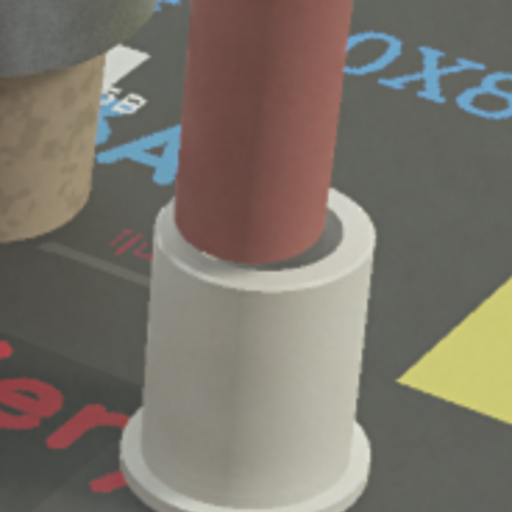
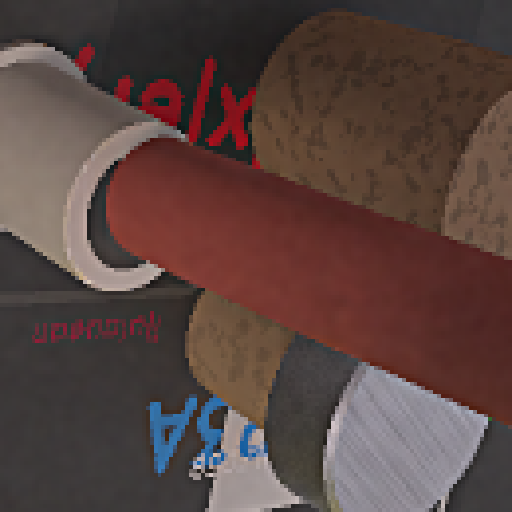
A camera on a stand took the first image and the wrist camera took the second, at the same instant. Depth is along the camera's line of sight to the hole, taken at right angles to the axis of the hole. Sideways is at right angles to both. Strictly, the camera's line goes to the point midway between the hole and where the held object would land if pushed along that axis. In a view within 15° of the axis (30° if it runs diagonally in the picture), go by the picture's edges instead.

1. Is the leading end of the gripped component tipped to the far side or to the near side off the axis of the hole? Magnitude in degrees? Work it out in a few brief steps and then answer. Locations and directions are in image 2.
If it were straight, the gripped component would be seen about 44° from end-on
It's seen about 38° from end-on
Its rear end leans 44 - 38 = 6° to the near side, so its leading end points to the far side
Answer: 6° to the far side
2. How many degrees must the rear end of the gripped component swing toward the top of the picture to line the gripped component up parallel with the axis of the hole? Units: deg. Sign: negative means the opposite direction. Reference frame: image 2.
-4
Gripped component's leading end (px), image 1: (249, 215)
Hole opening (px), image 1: (264, 228)
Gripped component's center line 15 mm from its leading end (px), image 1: (261, 94)
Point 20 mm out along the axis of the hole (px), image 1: (279, 52)
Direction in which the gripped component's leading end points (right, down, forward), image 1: [0.07, 0.68, 0.73]
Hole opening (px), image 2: (137, 209)
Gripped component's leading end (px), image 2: (157, 197)
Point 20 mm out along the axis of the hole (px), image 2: (242, 269)
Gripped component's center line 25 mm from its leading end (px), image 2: (288, 252)
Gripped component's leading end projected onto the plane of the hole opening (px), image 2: (144, 189)
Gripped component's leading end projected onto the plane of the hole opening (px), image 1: (247, 238)
